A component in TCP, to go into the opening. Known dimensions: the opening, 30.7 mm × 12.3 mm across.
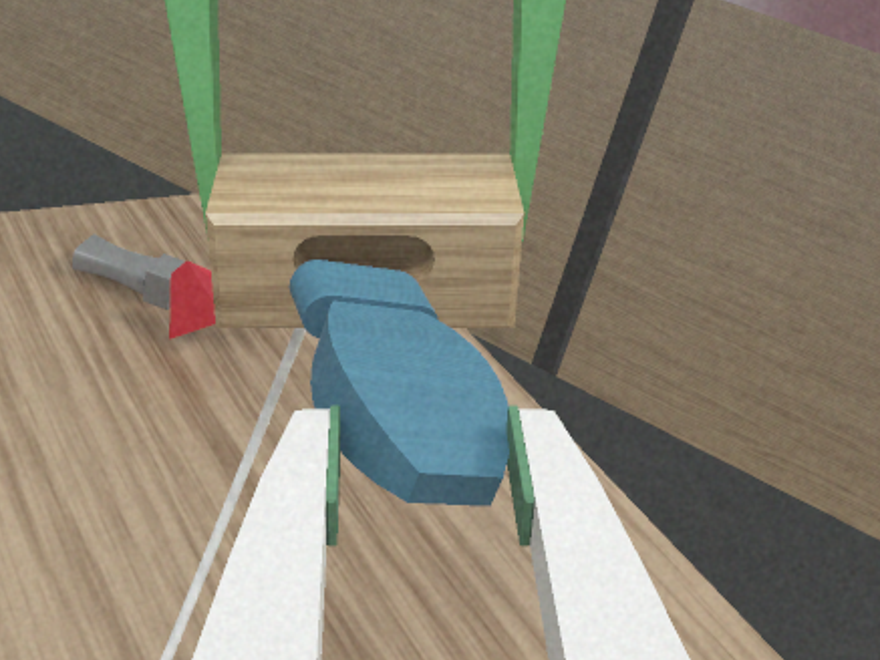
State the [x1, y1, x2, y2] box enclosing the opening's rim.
[293, 235, 433, 283]
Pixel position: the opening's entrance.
(363, 259)
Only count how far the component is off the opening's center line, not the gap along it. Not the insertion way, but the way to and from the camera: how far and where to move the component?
2.5 mm farther from the camera
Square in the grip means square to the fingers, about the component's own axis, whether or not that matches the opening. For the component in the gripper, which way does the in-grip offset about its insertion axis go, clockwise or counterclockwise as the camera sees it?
clockwise
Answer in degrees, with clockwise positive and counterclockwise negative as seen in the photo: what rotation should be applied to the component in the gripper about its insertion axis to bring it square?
-18°
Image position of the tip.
(353, 285)
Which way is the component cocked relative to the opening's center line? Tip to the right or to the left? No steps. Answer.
left
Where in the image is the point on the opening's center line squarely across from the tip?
(363, 295)
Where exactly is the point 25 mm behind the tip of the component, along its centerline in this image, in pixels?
(388, 355)
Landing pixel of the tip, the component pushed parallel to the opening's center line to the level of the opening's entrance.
(354, 249)
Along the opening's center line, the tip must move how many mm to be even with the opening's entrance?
13.6 mm
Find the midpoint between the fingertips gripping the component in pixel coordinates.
(423, 427)
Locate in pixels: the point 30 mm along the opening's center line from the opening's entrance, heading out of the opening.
(362, 343)
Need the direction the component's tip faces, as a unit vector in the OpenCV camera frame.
[-0.27, -0.48, 0.83]
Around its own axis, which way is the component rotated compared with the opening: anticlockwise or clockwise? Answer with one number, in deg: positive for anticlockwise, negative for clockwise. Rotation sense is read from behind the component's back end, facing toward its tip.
-18
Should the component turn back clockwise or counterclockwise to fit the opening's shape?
counterclockwise
